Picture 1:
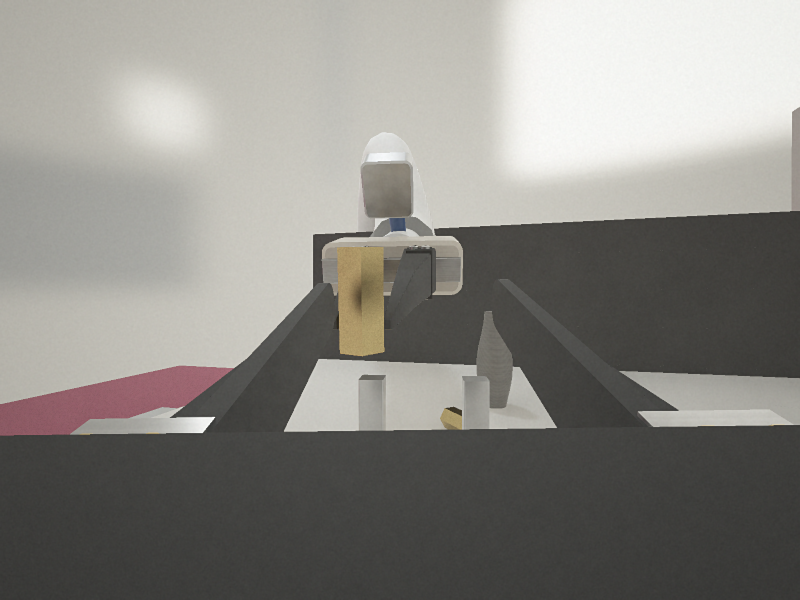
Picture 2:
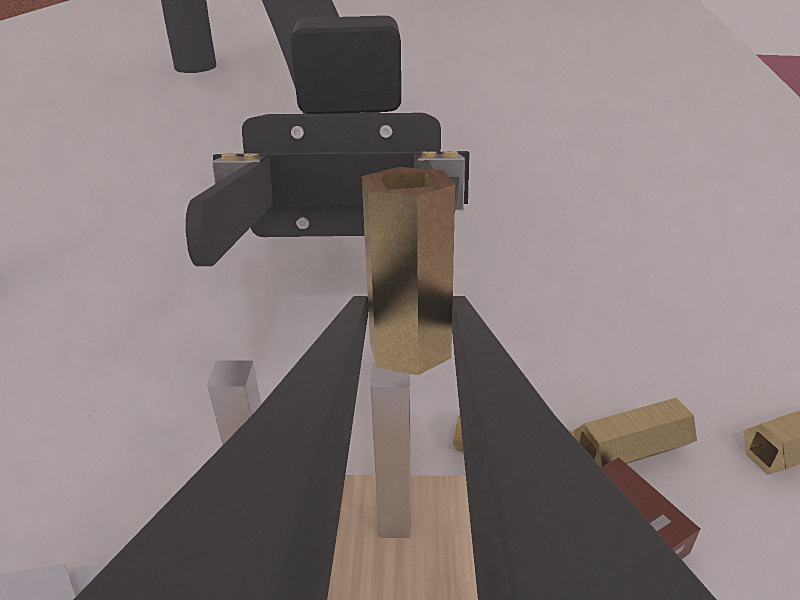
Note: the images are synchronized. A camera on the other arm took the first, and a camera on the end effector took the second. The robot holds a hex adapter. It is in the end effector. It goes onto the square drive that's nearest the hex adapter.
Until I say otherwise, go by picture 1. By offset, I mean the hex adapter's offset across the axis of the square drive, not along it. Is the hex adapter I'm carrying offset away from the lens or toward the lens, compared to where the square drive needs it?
It's offset away from the lens.
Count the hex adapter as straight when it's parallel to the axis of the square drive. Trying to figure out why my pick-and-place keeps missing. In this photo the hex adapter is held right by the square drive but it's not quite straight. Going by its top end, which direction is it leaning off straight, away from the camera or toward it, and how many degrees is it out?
Toward the camera, 7°
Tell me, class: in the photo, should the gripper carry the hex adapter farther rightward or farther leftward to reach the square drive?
It should carry it farther rightward.
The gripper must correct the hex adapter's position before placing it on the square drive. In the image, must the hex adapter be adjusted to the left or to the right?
To the right
